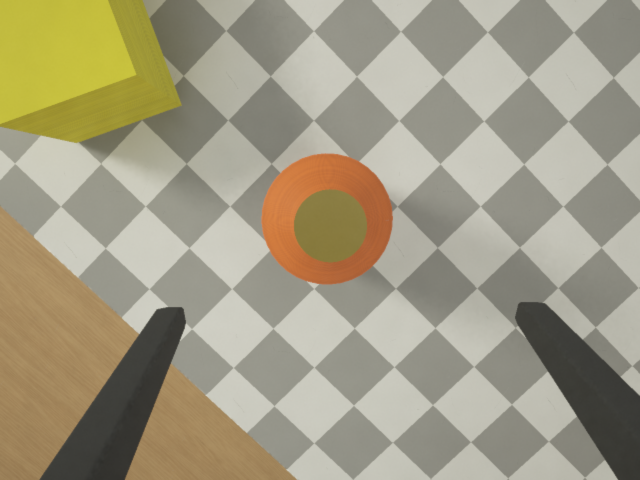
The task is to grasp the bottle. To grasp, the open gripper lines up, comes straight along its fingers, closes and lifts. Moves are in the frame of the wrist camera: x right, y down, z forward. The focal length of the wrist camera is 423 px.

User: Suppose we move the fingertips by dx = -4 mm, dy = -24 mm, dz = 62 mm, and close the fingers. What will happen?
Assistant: It's held firmly, and lifts cleanly.

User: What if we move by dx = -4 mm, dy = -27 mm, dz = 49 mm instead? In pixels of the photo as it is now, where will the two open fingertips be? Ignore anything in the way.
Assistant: [213, 225] and [448, 222]

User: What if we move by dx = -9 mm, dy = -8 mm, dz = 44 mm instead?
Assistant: [198, 273] and [441, 270]

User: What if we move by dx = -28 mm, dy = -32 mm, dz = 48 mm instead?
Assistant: [152, 212] and [389, 209]

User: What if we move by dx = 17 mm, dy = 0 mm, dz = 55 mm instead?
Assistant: [270, 291] and [496, 288]

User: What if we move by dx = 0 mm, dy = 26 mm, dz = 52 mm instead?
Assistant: [225, 357] and [457, 353]

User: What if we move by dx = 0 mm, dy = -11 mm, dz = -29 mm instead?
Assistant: [140, 286] and [580, 280]

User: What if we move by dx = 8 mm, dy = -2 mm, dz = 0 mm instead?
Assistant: [212, 309] and [543, 304]

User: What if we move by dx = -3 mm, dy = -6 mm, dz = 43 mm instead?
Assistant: [212, 279] and [455, 275]
